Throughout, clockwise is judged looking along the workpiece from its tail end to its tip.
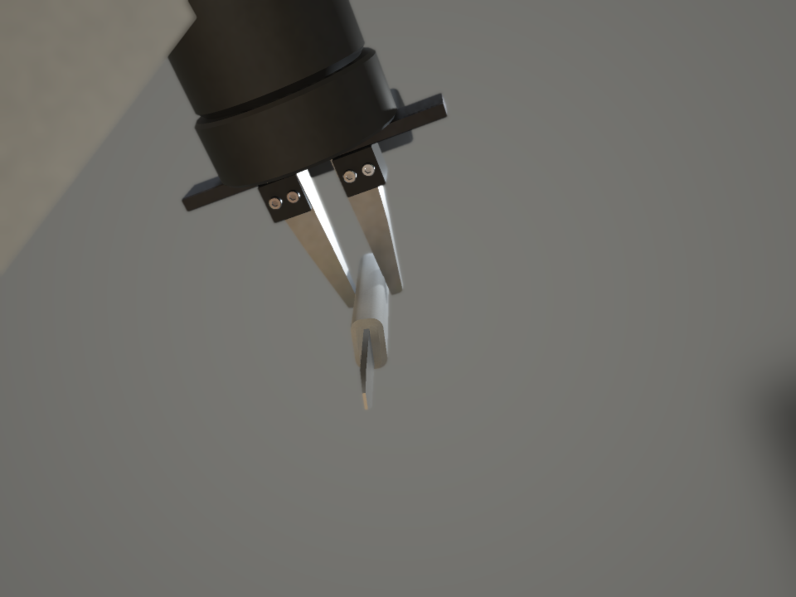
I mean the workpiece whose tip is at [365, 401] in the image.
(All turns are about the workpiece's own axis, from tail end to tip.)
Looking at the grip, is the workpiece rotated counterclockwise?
Yes
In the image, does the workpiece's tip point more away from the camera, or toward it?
Toward
